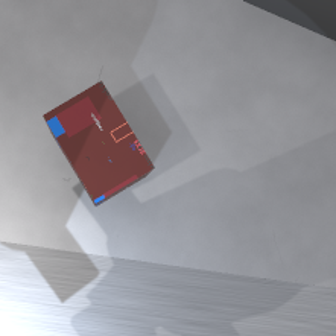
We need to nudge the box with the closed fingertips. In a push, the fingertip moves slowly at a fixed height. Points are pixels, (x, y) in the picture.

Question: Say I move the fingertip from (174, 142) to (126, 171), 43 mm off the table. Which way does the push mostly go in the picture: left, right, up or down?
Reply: left

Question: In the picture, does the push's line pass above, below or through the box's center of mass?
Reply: Below it

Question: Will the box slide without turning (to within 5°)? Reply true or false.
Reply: false
